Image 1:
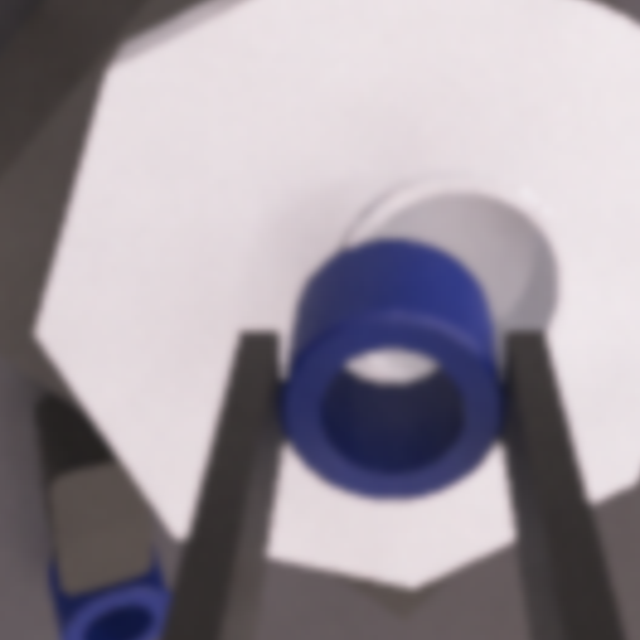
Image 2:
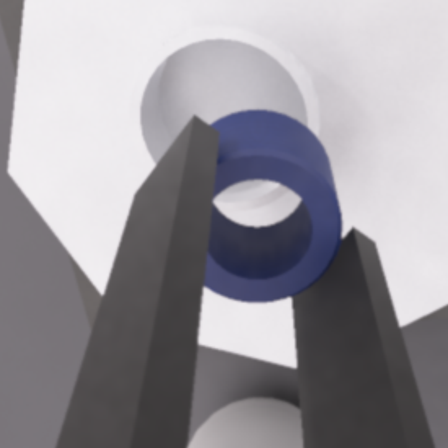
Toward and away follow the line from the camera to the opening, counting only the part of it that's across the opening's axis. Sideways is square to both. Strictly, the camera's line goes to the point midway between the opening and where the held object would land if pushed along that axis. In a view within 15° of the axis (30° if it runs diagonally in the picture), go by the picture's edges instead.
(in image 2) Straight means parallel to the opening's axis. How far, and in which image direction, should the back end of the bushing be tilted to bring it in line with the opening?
8° to the left
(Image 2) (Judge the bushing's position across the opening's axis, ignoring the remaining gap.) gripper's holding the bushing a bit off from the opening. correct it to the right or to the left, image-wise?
to the left
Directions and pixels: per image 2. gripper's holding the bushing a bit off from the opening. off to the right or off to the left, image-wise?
to the right
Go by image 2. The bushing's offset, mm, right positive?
9.1 mm
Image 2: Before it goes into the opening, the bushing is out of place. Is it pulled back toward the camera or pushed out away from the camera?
Pushed out
